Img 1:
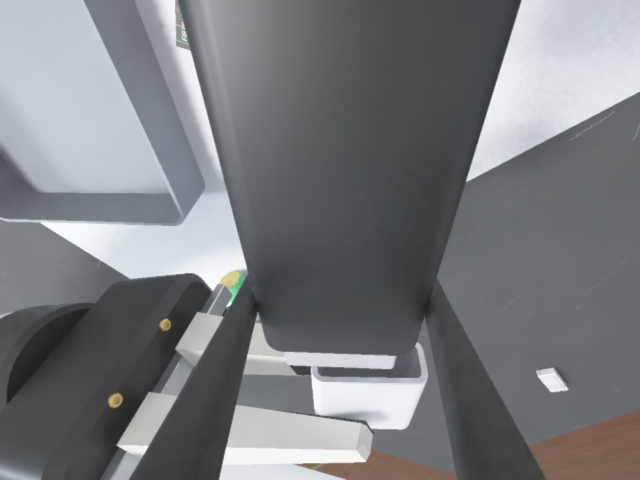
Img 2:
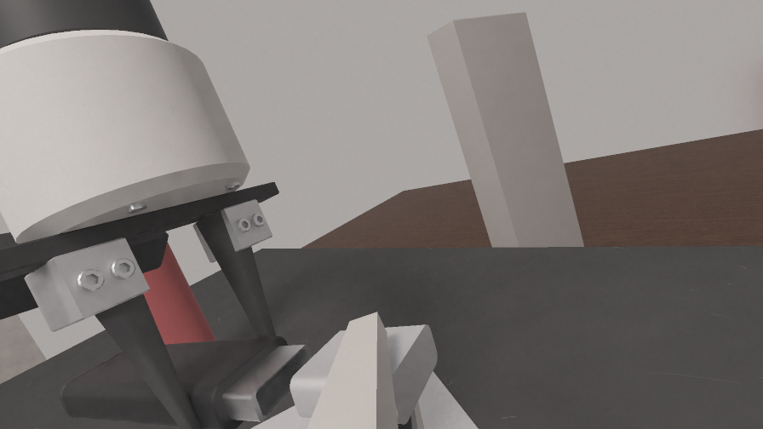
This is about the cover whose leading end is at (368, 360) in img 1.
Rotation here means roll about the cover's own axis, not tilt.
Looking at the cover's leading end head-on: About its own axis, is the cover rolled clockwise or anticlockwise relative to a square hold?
Anticlockwise
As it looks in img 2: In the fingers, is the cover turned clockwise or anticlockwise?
Clockwise
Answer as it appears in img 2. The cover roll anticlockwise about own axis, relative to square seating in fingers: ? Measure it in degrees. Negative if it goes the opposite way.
-13
